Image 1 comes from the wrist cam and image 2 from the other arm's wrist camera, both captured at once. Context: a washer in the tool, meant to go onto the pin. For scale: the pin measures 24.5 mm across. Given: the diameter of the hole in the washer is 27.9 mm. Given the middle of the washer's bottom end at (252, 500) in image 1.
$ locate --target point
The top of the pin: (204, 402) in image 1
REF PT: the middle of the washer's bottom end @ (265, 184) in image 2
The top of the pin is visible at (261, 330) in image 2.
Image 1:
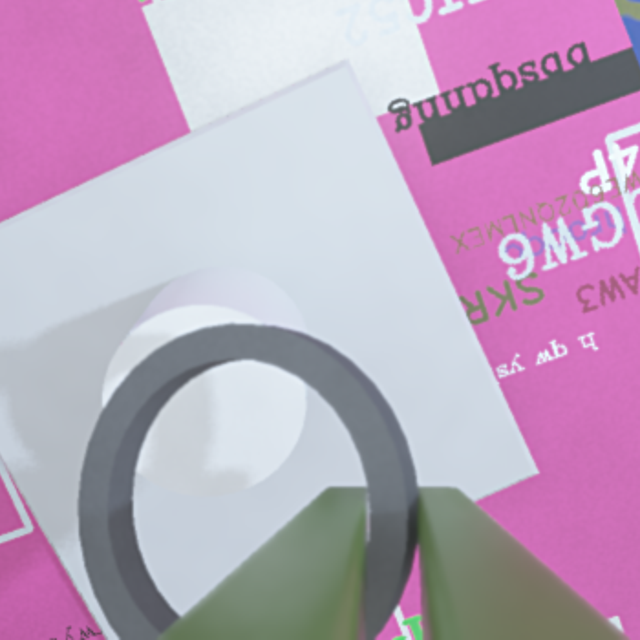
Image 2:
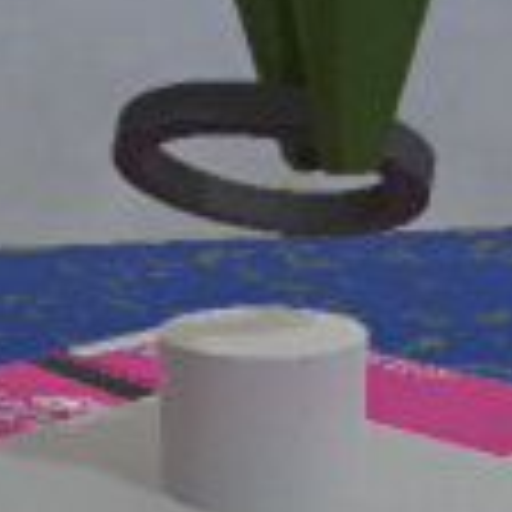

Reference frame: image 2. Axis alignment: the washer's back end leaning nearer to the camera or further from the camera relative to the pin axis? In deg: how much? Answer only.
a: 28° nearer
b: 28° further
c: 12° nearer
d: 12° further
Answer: b
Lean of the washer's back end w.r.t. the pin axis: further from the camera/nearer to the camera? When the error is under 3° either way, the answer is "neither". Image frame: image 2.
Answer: further
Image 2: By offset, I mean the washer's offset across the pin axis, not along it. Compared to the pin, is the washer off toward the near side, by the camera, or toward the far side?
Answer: Toward the near side, 7.7 mm.
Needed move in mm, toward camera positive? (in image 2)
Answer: -7.7 mm
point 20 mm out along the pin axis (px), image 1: (175, 484)
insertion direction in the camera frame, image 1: [-0.03, -0.17, 0.98]
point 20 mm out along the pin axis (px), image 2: (263, 161)
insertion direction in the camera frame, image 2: [0.04, 0.97, 0.25]
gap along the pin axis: 18.5 mm
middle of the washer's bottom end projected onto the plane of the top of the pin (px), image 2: (264, 347)
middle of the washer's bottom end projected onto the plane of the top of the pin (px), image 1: (265, 423)
